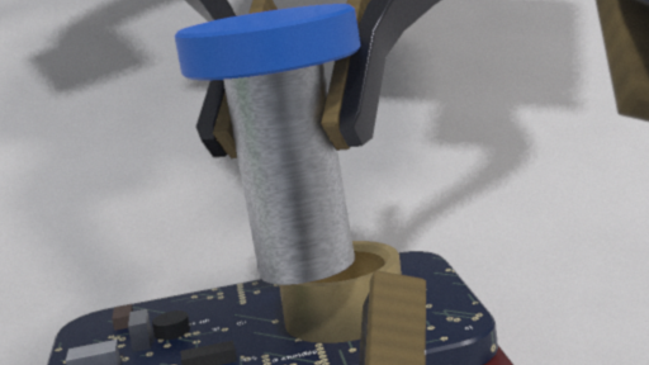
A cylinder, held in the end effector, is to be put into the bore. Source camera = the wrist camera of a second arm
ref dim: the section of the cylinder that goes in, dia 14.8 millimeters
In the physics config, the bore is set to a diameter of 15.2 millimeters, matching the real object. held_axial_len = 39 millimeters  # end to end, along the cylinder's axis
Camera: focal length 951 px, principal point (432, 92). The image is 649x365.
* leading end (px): (306, 265)
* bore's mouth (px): (338, 262)
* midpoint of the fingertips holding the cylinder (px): (281, 143)
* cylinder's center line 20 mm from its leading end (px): (285, 139)
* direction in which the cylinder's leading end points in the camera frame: [0.14, 0.97, 0.18]
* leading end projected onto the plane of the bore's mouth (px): (310, 289)
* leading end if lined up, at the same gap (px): (335, 239)
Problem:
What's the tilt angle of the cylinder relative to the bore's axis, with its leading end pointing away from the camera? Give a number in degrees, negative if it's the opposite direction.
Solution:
-1
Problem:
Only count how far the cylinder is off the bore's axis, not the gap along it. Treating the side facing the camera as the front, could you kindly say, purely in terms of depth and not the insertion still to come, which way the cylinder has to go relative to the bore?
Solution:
Toward the back
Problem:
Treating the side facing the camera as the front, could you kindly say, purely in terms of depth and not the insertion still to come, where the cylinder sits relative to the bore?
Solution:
In front of it
